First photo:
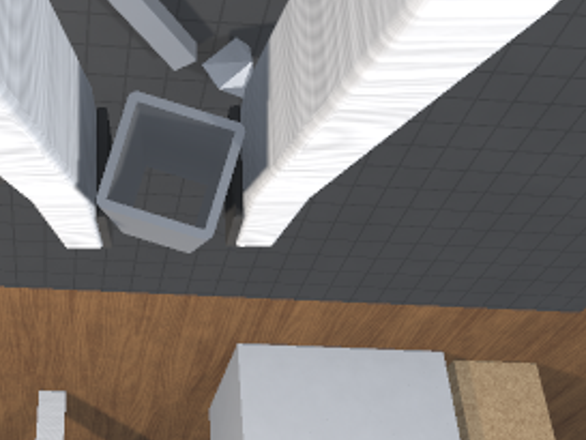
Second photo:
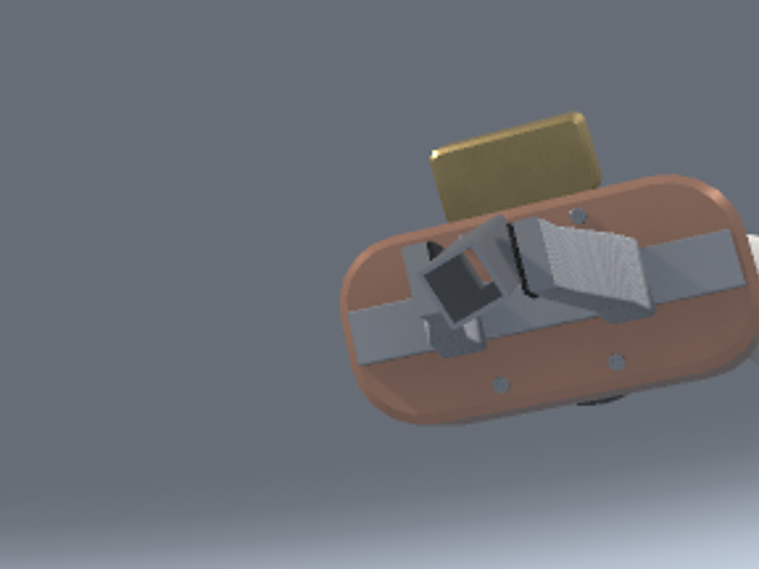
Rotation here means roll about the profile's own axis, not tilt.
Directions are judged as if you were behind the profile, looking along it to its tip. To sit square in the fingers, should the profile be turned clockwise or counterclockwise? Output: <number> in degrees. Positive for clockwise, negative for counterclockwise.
-18

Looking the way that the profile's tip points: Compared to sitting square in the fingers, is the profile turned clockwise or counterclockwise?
Clockwise

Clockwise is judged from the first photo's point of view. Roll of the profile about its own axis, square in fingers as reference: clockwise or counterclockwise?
Clockwise
